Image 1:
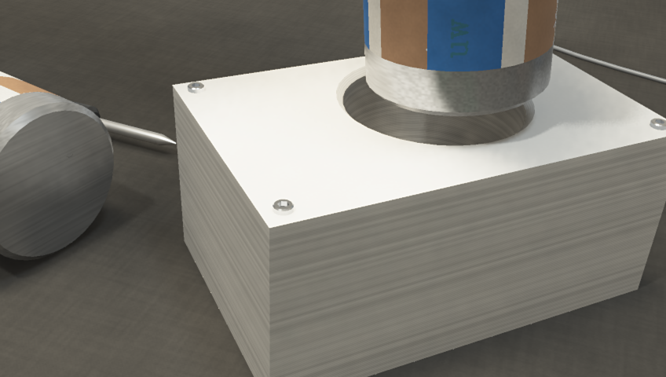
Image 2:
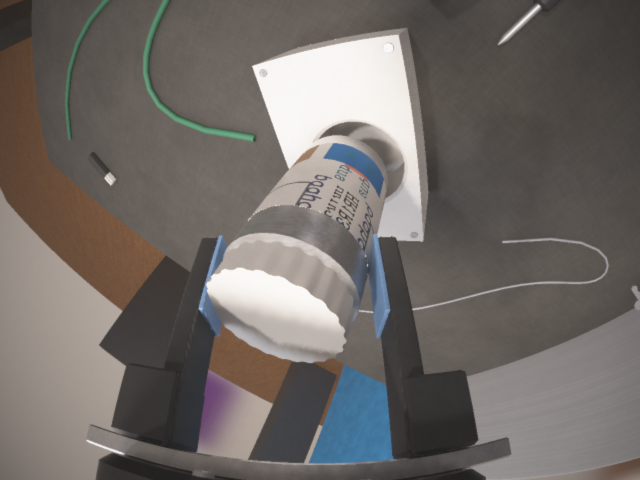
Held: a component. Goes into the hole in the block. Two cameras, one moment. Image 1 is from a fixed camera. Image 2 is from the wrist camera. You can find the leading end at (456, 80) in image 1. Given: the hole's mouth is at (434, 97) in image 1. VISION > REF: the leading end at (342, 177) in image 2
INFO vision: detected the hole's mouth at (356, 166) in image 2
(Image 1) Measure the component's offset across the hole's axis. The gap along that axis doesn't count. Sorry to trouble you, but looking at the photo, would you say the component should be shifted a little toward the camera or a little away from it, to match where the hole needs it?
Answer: away
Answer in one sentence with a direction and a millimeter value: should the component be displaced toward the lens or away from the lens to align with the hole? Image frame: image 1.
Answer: It should be displaced 4.5 mm away from the lens.
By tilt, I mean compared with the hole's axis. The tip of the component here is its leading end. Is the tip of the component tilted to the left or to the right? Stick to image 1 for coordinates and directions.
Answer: The tip is tilted to the right.
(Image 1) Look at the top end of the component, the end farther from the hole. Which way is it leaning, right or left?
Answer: Left
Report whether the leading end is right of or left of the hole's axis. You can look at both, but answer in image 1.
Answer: Right
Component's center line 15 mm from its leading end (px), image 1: (457, 29)
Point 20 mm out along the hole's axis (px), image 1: (442, 32)
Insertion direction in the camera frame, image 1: [-0.04, 0.84, 0.53]
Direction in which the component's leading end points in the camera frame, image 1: [0.05, 0.86, 0.51]
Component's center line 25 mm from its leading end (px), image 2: (331, 200)
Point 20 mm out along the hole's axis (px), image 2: (347, 185)
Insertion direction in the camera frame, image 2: [0.33, -0.67, 0.66]
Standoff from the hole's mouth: 8.1 mm
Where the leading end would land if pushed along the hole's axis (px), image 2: (346, 170)
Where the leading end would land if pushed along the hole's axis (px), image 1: (452, 106)
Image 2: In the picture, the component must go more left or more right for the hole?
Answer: More right
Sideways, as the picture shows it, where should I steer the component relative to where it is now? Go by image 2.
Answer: Further right
